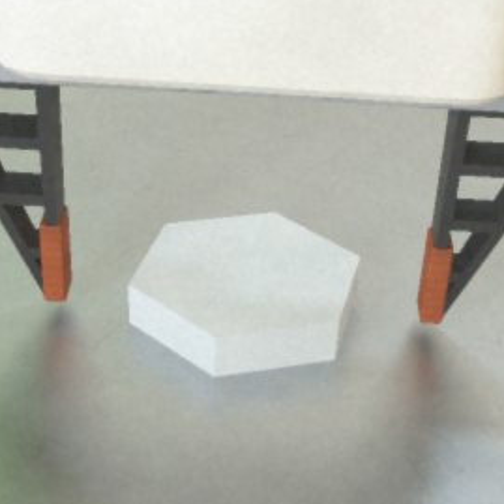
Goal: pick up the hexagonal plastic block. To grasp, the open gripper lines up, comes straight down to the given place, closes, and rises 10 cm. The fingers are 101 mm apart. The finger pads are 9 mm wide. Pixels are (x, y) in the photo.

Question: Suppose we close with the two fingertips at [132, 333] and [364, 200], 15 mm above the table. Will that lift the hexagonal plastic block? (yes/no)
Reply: no
